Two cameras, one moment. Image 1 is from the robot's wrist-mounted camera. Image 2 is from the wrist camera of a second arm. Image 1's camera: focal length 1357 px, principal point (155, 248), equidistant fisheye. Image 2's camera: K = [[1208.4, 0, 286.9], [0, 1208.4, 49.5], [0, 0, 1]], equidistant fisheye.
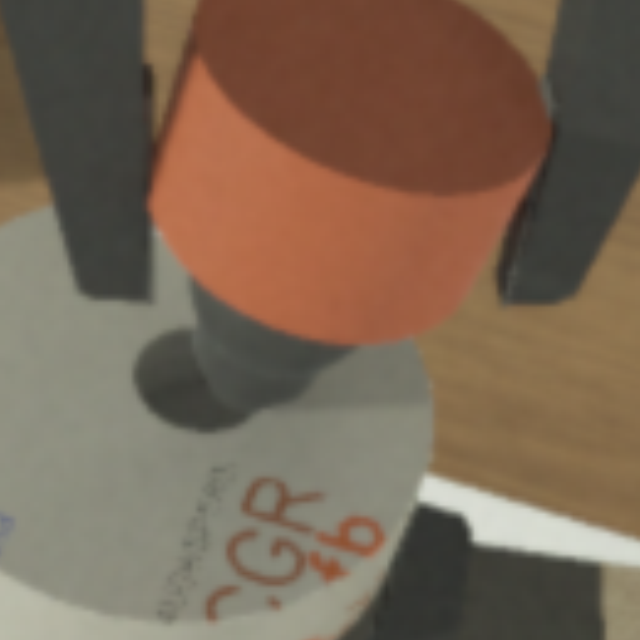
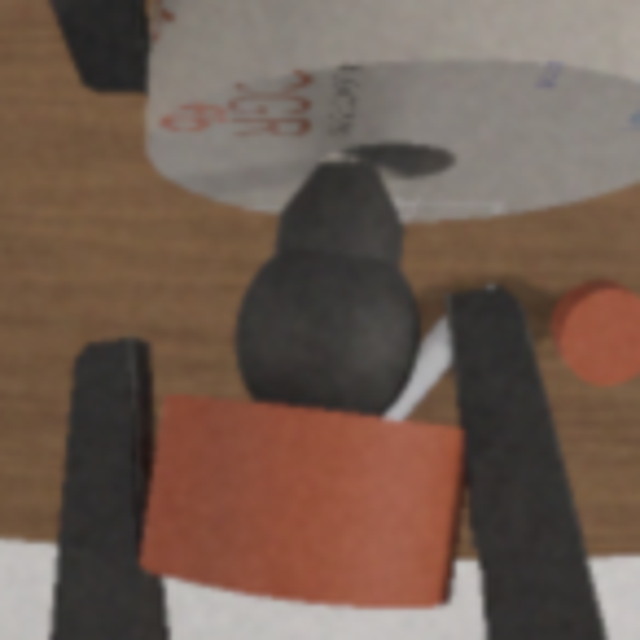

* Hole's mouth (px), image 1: (201, 378)
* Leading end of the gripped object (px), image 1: (240, 387)
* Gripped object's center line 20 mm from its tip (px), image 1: (300, 246)
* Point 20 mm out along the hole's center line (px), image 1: (225, 234)
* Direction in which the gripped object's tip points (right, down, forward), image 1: [-0.22, 0.68, 0.70]
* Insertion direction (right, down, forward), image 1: [-0.08, 0.70, 0.71]
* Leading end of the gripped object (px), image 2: (348, 168)
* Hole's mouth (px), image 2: (389, 162)
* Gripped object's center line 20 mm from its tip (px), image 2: (323, 369)
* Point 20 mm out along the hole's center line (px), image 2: (393, 364)
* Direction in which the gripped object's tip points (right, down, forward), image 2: [0.13, -0.94, 0.32]
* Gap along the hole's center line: 0.6 mm
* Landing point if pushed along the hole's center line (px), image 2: (348, 162)
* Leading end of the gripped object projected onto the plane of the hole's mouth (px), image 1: (240, 391)
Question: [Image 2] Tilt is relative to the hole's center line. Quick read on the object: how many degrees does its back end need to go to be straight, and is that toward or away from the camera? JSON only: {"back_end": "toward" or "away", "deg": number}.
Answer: {"back_end": "toward", "deg": 2}
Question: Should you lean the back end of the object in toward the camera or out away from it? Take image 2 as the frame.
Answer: toward
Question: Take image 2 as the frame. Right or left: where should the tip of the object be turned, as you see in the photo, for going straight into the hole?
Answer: left
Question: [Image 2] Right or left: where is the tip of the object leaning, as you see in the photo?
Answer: right
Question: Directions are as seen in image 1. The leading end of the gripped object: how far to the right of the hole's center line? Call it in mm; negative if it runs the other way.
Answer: 4.0
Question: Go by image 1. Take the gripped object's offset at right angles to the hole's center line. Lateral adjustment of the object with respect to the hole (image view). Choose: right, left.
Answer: Left
